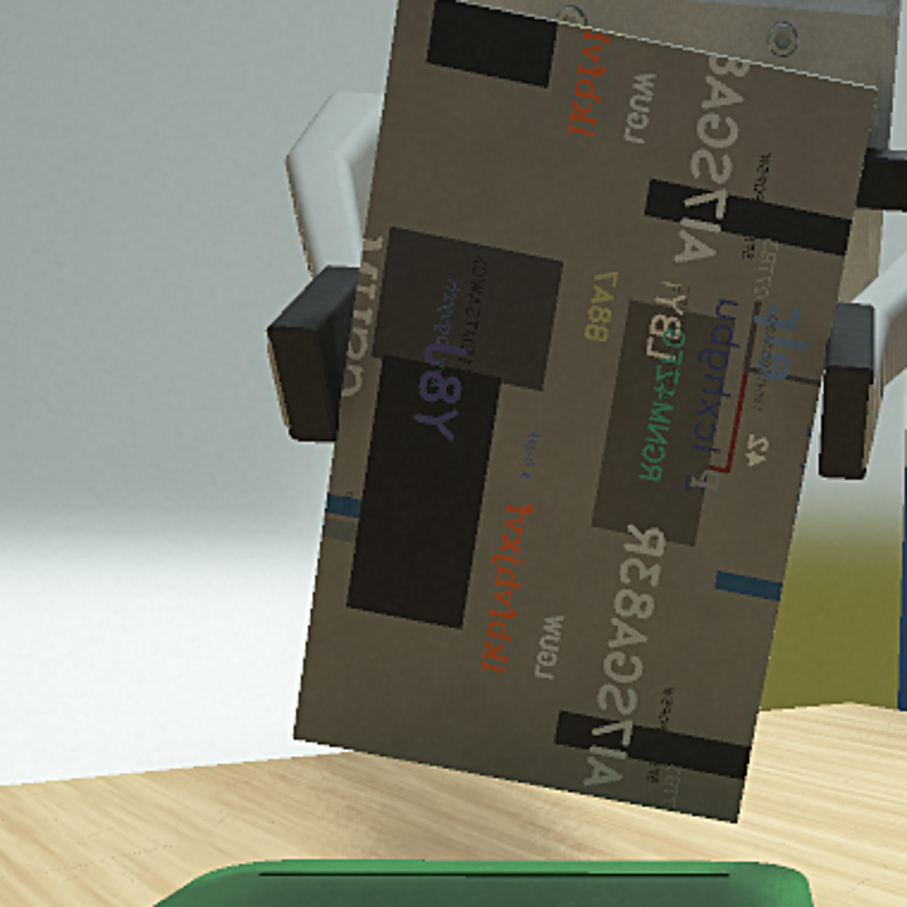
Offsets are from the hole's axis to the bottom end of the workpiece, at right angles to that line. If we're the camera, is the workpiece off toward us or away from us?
away from us
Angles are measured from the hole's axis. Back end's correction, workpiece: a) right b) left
b
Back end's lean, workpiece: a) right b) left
a
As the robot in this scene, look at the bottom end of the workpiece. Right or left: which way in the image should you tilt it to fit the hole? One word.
right
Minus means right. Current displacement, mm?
-2.3 mm
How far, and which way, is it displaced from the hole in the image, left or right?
2.3 mm right
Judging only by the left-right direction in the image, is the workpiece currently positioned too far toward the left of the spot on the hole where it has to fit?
No
